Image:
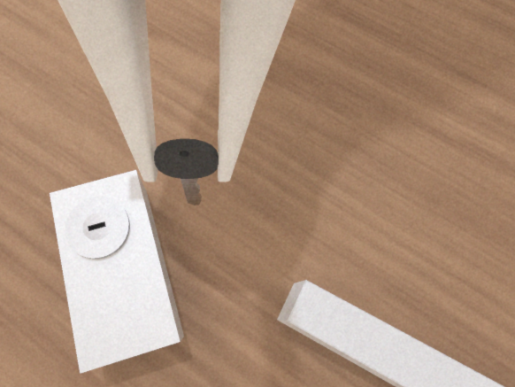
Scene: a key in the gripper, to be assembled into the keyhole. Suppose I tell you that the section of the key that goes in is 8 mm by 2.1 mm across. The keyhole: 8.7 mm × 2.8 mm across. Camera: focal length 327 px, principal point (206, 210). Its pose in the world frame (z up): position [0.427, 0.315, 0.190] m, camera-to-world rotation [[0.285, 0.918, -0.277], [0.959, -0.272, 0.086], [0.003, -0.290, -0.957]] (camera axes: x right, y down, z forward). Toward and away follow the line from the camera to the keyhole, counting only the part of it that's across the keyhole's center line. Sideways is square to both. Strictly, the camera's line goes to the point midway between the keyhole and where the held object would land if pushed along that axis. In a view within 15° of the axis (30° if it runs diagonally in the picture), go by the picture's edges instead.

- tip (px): (196, 203)
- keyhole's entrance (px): (96, 226)
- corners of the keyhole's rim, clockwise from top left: (87, 226), (105, 221), (106, 226), (88, 231)
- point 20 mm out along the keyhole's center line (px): (82, 215)
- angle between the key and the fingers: 31°
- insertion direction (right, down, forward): [0.00, 0.29, 0.96]
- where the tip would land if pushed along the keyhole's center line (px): (196, 206)
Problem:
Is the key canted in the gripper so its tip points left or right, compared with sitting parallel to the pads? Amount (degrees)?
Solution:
right, 4°
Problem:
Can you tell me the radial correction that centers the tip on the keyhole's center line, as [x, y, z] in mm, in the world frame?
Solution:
[-4.0, -49.9, 0.0]
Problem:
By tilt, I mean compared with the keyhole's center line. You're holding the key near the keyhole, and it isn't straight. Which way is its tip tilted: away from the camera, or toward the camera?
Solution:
toward
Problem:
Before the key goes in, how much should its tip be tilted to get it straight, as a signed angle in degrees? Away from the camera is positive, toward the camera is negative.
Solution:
+6°
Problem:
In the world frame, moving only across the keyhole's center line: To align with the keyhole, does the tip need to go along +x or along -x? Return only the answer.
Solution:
-x
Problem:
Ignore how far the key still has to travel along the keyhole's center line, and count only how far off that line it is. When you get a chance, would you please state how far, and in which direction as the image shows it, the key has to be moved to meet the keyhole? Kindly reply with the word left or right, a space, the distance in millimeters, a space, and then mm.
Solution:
left 46.8 mm
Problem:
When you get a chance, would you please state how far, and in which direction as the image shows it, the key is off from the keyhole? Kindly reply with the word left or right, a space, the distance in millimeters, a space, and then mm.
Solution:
right 46.8 mm
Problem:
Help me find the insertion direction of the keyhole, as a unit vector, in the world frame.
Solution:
[0.00, 0.00, -1.00]
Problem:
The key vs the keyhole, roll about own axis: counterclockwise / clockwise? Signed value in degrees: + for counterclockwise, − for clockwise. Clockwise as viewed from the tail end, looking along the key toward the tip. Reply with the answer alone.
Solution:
-17
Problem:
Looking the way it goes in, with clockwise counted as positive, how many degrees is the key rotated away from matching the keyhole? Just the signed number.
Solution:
+17
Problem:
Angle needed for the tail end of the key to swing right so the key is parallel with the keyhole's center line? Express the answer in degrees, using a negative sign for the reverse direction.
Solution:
0
